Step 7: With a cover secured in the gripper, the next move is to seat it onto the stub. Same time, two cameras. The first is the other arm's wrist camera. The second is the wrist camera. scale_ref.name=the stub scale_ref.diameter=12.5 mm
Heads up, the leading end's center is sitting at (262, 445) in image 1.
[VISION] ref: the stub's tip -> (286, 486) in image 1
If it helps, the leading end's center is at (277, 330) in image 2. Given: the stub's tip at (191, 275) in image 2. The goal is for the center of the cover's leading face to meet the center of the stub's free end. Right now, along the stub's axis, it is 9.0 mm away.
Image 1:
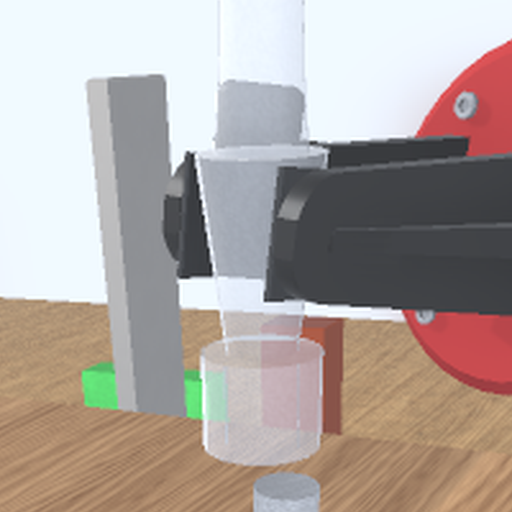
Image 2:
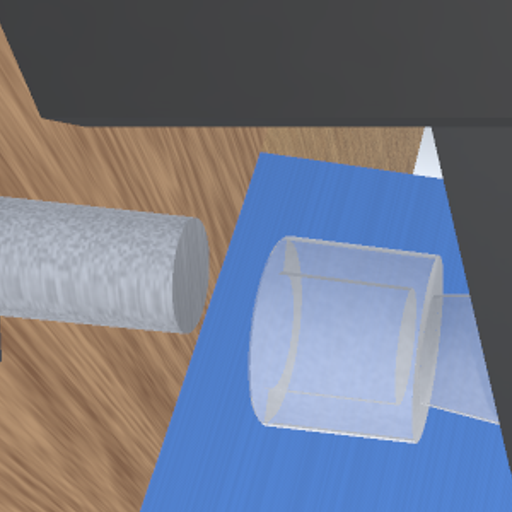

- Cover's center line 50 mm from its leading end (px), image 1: (261, 126)
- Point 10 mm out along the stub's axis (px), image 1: (289, 435)
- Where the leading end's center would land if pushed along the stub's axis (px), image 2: (193, 322)
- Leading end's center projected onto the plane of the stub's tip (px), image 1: (260, 491)

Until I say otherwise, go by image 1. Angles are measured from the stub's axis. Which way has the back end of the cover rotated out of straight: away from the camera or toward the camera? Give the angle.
Away from the camera, 2.1°

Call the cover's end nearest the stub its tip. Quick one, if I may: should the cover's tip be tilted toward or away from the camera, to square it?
Away

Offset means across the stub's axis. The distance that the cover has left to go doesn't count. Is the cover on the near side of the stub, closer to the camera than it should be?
Yes

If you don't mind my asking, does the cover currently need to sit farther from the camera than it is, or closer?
farther

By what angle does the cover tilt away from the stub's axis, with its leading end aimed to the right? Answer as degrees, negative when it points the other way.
1.5

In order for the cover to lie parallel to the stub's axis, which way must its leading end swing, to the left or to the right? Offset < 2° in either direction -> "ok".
ok

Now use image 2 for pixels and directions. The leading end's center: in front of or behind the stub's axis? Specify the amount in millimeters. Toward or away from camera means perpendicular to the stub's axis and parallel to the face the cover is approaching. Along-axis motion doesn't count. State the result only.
Behind, 2.1 mm

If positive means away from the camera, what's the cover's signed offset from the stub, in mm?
+2.1 mm
